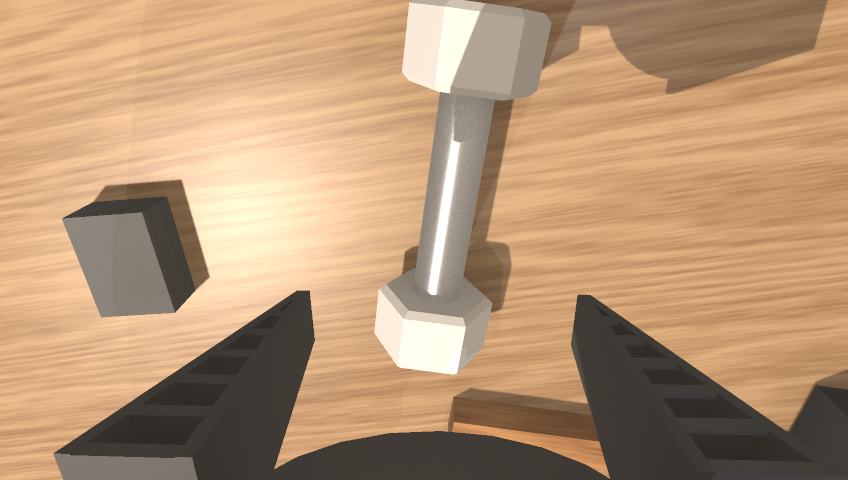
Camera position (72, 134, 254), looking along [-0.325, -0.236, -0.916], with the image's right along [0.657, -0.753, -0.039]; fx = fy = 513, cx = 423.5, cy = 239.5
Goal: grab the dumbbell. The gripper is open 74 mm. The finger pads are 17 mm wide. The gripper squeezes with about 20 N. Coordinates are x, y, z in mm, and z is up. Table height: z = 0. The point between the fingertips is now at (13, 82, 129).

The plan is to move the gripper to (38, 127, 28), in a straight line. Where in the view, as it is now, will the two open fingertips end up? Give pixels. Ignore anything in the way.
(318, 92) and (491, 92)

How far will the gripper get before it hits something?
About 94 mm

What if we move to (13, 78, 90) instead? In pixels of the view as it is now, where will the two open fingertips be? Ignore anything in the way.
(348, 264) and (557, 266)

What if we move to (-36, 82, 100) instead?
(252, 358) and (453, 362)
